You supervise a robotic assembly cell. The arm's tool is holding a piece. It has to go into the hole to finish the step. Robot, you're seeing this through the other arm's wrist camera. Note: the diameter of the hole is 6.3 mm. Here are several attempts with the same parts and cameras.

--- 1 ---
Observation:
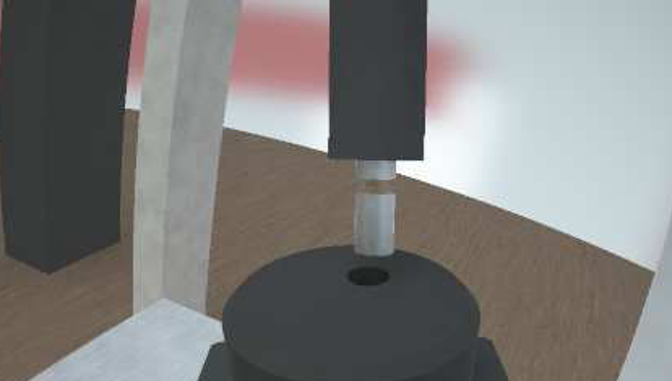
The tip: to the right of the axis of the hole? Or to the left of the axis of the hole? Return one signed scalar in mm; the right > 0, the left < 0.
+1

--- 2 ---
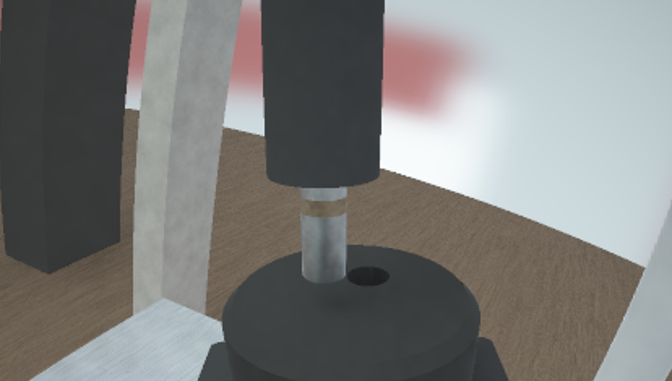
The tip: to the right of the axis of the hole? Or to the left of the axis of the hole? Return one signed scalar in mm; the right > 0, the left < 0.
-6

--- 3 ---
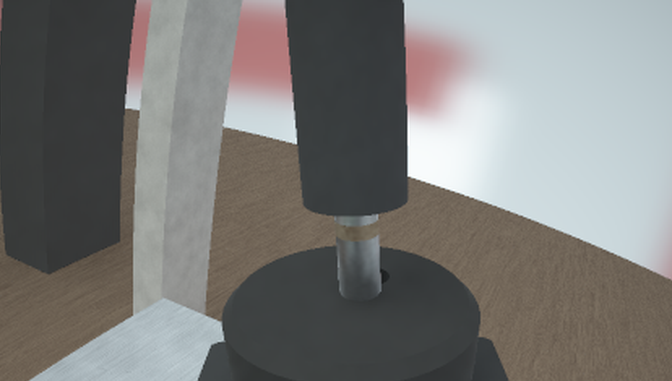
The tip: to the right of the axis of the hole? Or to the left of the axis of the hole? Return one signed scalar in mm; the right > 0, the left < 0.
-1

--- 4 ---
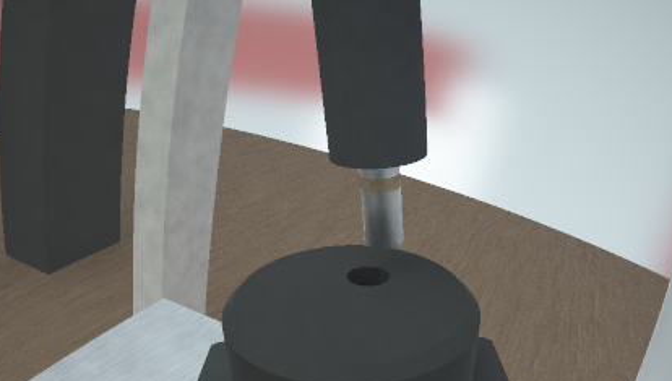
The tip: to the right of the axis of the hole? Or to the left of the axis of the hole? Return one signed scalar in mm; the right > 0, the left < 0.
+2

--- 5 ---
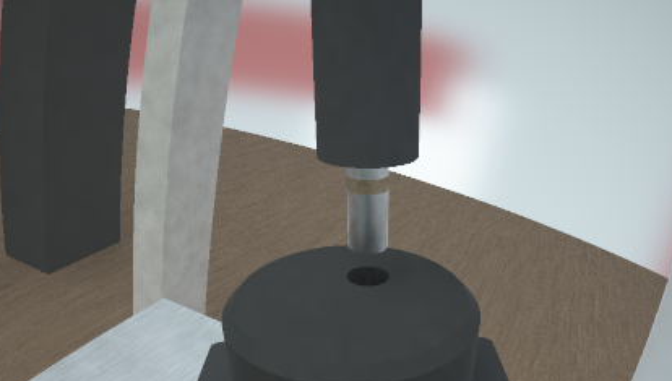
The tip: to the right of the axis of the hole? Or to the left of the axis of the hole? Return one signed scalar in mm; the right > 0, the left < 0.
0

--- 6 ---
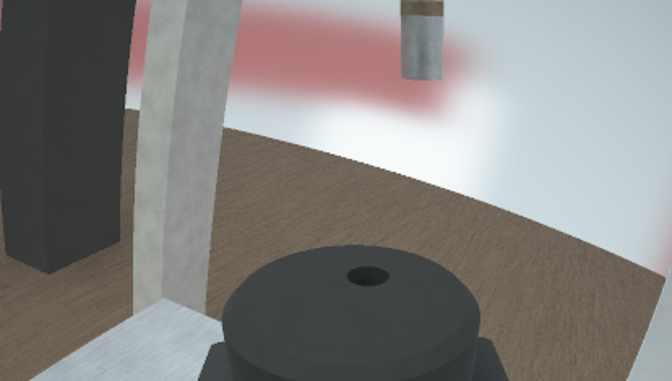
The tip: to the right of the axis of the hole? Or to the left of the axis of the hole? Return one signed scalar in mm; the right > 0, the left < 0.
+7

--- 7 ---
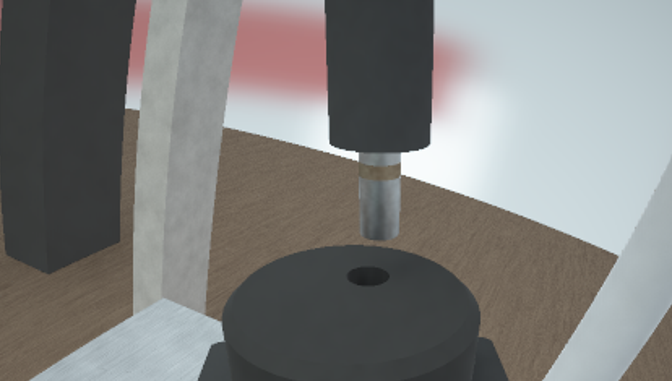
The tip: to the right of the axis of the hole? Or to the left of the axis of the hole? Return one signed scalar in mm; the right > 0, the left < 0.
+2

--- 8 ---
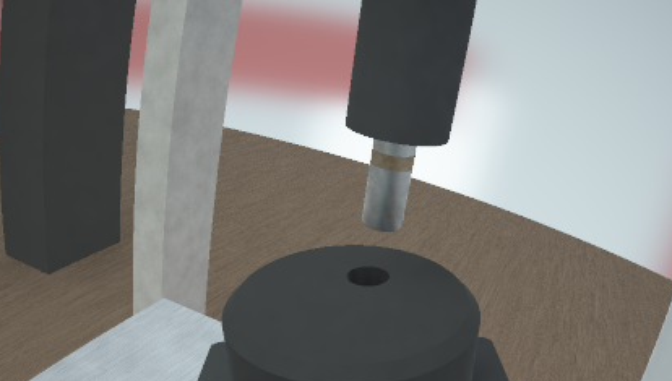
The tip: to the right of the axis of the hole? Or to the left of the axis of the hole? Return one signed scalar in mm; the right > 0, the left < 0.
+2
